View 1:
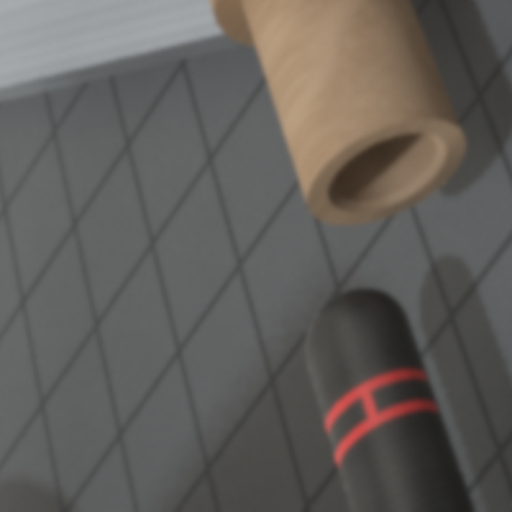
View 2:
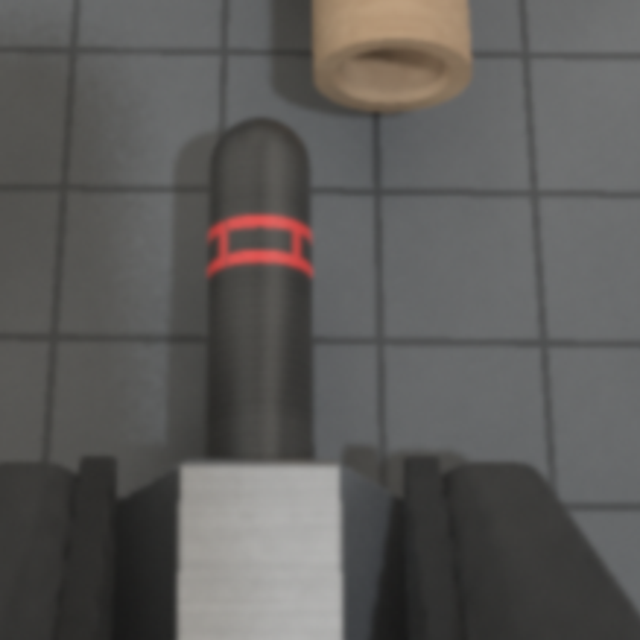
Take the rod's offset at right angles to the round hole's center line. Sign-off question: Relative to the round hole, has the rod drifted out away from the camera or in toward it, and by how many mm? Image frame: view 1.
Out away from the camera, 7.4 mm

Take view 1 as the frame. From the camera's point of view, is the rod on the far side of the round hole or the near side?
The far side

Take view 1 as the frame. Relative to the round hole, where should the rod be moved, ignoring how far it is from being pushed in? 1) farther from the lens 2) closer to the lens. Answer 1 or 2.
2

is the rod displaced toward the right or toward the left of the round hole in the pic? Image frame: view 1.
toward the left

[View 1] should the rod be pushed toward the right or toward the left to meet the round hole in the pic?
toward the right
